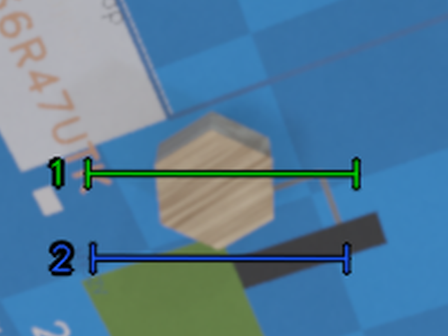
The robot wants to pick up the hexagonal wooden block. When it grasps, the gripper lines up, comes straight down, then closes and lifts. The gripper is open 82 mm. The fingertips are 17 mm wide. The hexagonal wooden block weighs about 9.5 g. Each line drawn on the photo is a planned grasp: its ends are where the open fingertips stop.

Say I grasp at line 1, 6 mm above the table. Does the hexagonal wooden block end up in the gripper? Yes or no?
Yes
